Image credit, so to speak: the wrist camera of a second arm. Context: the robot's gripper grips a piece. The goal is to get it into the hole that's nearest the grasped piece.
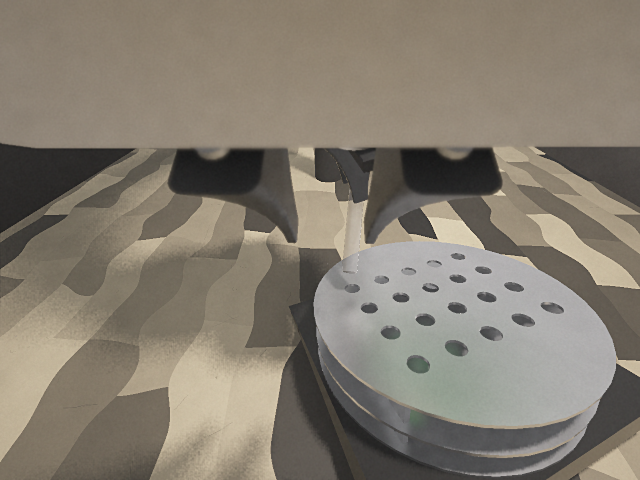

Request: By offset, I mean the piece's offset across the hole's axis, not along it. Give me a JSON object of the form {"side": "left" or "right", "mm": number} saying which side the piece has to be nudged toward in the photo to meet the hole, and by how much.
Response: {"side": "right", "mm": 1.6}
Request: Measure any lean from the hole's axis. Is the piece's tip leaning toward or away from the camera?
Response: It's leaning toward the camera.
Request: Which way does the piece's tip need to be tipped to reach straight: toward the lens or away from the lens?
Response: Away from the lens, by 23°.
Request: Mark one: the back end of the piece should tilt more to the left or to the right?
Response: left
